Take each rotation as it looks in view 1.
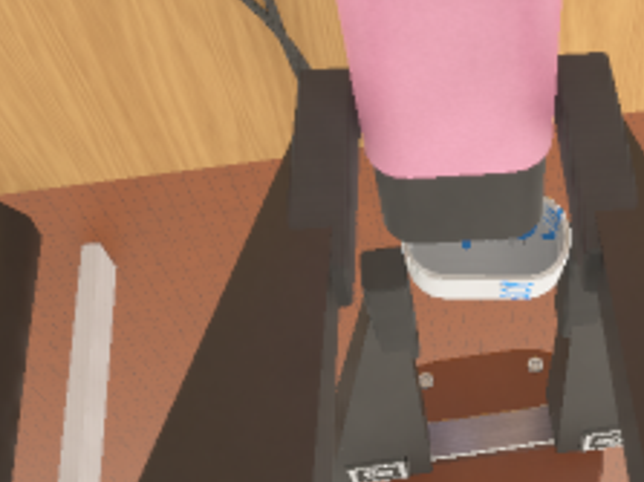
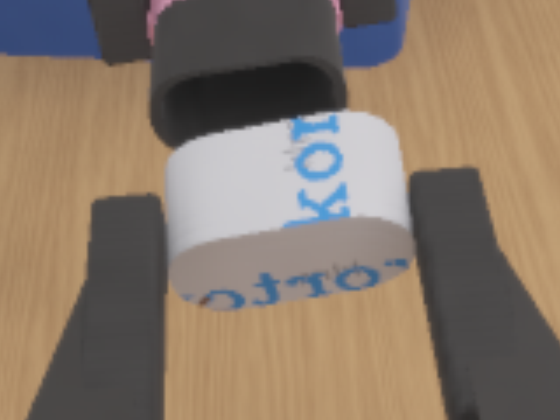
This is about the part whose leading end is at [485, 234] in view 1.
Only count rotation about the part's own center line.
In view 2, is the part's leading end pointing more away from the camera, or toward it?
Away

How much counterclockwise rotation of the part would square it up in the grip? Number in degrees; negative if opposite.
8.6
